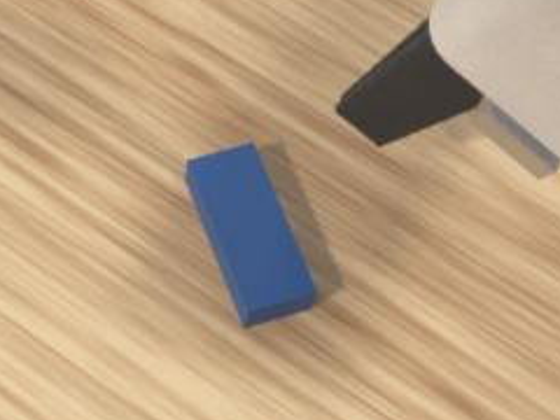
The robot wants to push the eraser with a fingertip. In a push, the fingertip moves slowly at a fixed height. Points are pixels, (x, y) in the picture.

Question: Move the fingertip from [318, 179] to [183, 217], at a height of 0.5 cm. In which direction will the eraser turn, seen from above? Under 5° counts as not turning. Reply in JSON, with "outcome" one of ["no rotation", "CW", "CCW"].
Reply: {"outcome": "CCW"}
